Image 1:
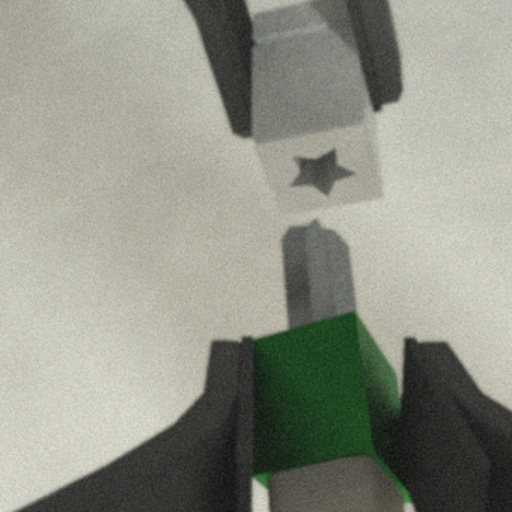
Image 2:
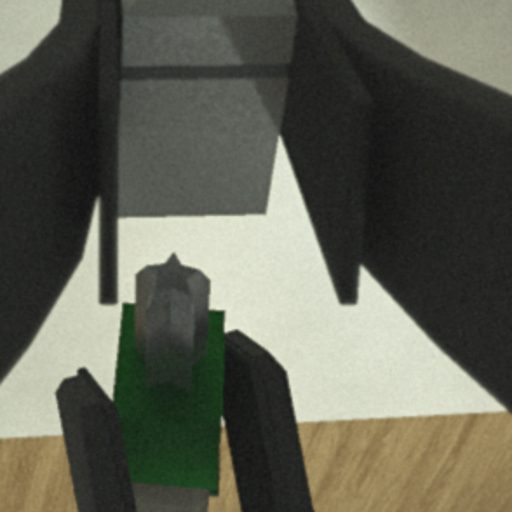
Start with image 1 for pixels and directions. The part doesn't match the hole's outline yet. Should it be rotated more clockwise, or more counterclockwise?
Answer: It should be rotated more clockwise.
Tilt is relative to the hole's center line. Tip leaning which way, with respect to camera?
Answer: Toward the camera.
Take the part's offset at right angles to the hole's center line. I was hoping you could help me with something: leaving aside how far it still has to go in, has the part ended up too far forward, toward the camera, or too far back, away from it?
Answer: forward
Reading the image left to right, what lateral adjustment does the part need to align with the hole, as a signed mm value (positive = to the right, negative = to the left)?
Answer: +2 mm
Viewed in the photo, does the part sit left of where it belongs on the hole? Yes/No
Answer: Yes
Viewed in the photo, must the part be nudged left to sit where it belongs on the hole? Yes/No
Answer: No
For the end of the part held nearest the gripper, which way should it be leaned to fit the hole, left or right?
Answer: left
